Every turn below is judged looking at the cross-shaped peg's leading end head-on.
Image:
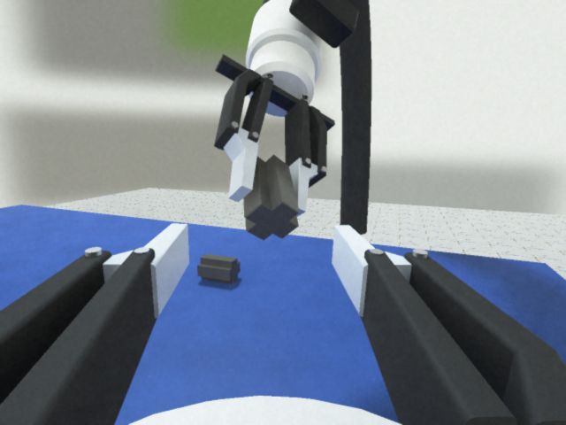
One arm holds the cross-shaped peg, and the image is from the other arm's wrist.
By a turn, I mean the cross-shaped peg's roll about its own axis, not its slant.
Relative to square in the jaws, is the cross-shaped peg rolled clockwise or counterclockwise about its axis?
Clockwise
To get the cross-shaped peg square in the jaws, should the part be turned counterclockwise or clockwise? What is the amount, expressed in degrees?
Counterclockwise, 11.9°
